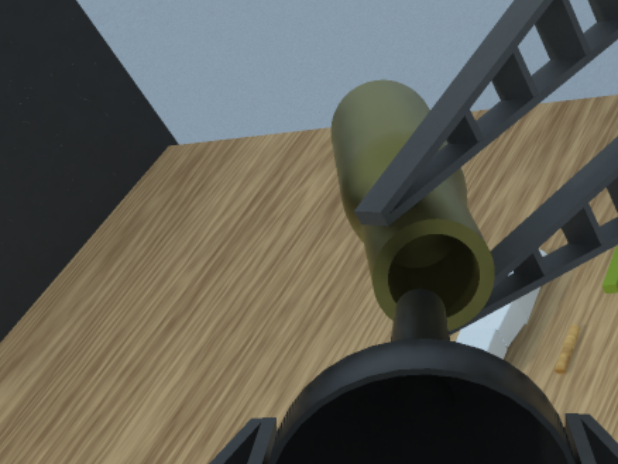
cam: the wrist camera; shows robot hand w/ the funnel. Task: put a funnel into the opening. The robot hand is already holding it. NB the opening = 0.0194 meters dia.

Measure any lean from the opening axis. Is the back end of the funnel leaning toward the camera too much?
Yes

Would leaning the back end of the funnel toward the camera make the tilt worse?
Yes

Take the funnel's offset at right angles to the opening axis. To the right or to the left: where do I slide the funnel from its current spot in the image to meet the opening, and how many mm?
To the right, 4.9 mm

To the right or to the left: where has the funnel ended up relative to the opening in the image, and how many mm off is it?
To the left, 4.9 mm

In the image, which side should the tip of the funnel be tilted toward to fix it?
Left

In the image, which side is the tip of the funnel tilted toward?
Right

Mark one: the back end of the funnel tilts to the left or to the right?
left

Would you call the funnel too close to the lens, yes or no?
No

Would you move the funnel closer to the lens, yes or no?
Yes
